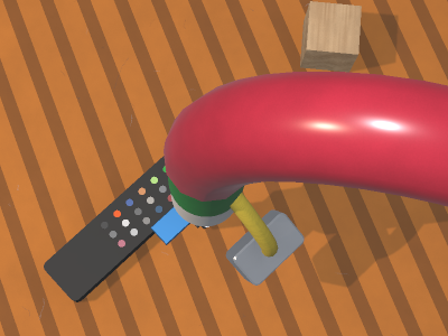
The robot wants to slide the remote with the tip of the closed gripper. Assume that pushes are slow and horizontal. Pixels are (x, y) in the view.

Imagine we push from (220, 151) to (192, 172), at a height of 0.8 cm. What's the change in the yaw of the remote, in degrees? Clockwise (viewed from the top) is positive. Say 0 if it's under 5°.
0
